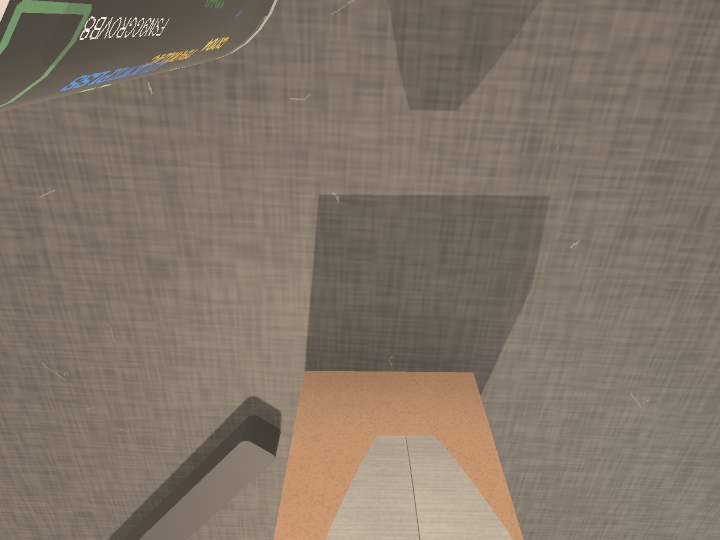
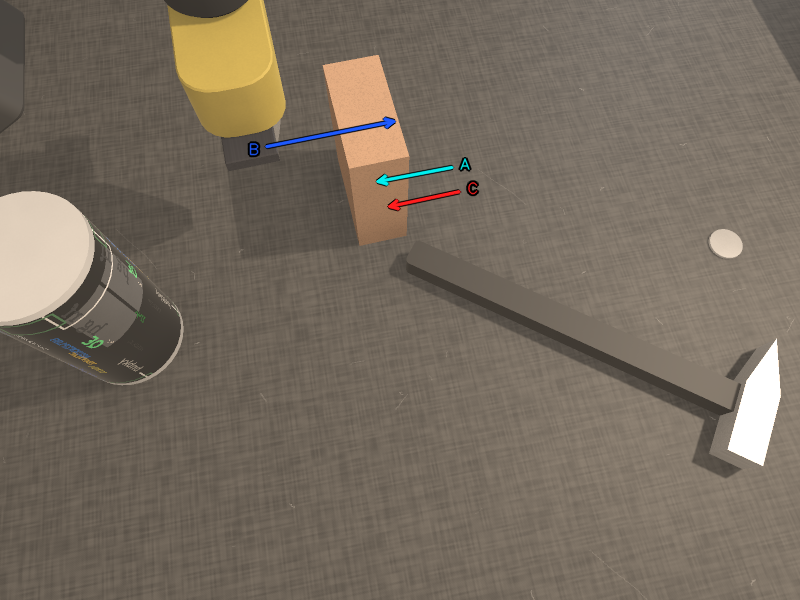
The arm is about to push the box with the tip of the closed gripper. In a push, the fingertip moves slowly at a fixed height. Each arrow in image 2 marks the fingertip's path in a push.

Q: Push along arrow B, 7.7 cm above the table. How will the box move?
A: It starts to tip over.
